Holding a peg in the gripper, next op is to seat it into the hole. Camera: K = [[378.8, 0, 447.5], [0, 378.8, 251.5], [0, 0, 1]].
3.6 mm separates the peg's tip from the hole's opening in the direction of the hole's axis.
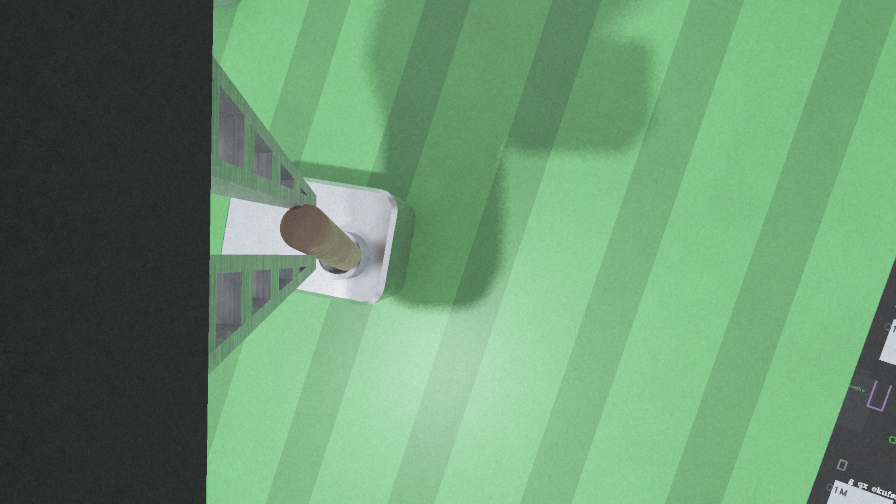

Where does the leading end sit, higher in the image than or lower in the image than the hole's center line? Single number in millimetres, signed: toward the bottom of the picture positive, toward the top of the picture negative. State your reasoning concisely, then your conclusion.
Leading end at (346, 255), hole at (336, 255)
Gap along the axis ≈ 3.6 mm
Pushed straight in, it lands at (350, 255)
Its miss has a component of 0.6 px toward the bottom of the picture
Scale that way ≈ 2.92 px/mm
Offset = 0.6 / 2.92 = 0.2 mm
=> 0.2

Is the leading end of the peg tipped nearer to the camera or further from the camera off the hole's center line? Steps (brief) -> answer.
Leading end at (346, 255)
30 mm back along its center line: (324, 240)
If it were straight, that would be at (300, 255)
The difference has a component of 22.4 px nearer to the camera
At about 3.74 px/mm, that's 22.4 / 3.74 = 6.0 mm
Its tail end leans asin(6.0 / 30) = 12° that way, so its leading end points further from the camera
=> further

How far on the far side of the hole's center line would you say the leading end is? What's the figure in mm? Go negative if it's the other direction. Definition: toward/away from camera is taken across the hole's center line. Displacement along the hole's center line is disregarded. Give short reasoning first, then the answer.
Leading end at (346, 255), hole at (336, 255)
Gap along the axis ≈ 3.6 mm
Pushed straight in, it lands at (350, 255)
Its miss has a component of 13.5 px nearer to the camera
Scale that way ≈ 2.8 px/mm
Offset = 13.5 / 2.8 = 4.8 mm
=> -4.8

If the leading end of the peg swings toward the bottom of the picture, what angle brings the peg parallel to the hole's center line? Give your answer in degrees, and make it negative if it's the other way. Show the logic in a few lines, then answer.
Leading end at (346, 255)
30 mm back along its center line: (324, 240)
If it were straight, that would be at (300, 255)
The difference has a component of 15.2 px toward the top of the picture
At about 3.95 px/mm, that's 15.2 / 3.95 = 3.8 mm
Its tail end leans asin(3.8 / 30) = 7° that way, so its leading end points toward the bottom of the picture
=> -7

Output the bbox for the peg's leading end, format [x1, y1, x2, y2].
[334, 244, 358, 267]

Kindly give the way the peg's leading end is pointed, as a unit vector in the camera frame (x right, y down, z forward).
[-0.08, 0.14, 0.99]

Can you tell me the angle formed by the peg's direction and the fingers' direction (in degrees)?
14 degrees

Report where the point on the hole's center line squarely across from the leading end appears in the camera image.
(332, 255)
